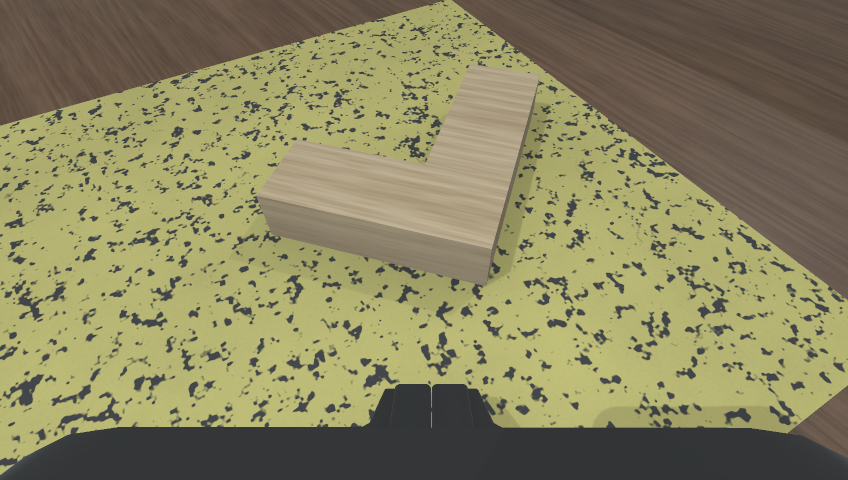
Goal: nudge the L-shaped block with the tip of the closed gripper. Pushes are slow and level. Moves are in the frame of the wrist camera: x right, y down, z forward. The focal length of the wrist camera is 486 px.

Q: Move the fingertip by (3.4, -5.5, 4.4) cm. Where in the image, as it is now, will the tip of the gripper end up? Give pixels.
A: (529, 202)

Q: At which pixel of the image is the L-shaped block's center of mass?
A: (434, 173)

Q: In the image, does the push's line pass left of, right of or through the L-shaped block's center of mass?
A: Right of it

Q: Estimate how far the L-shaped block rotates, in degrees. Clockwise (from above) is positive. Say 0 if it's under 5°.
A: -27

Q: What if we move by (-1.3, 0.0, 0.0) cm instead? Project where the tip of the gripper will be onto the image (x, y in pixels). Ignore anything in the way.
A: (378, 408)

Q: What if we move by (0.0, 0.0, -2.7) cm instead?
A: (433, 456)
